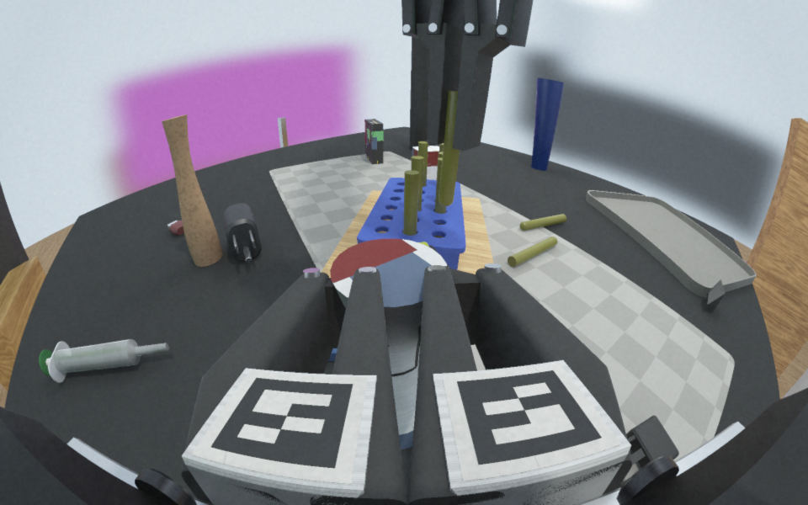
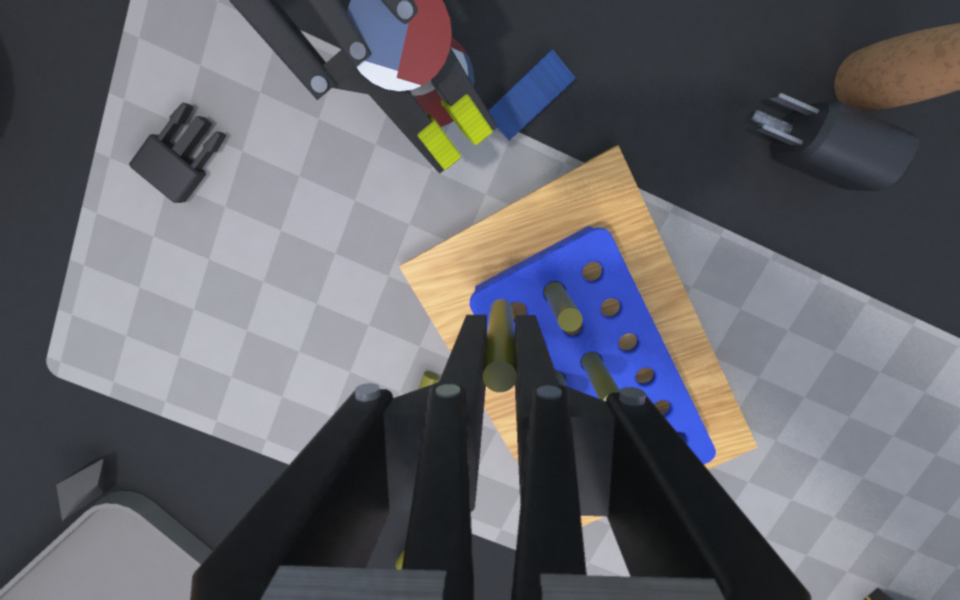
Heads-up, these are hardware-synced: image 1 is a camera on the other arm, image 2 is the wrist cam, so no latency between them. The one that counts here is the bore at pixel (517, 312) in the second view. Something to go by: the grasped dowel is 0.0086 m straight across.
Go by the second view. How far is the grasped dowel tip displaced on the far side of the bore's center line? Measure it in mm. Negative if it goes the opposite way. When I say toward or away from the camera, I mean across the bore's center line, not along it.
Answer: -10

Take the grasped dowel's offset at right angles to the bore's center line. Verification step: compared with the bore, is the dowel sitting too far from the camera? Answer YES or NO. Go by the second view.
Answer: NO

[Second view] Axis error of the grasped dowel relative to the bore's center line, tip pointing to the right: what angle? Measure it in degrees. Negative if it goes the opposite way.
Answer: +2

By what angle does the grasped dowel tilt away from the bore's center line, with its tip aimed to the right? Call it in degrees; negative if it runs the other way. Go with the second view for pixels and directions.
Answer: +2

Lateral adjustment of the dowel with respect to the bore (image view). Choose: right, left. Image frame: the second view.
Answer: Right

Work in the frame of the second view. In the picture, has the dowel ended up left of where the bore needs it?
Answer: Yes
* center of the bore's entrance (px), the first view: (438, 234)
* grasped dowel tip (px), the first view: (445, 205)
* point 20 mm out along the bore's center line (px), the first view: (441, 204)
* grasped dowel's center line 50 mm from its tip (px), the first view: (454, 116)
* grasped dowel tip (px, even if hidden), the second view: (501, 307)
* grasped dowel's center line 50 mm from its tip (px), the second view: (500, 357)
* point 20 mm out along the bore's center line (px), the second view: (520, 326)
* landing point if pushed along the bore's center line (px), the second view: (499, 291)
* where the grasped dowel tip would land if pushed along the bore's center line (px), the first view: (441, 243)
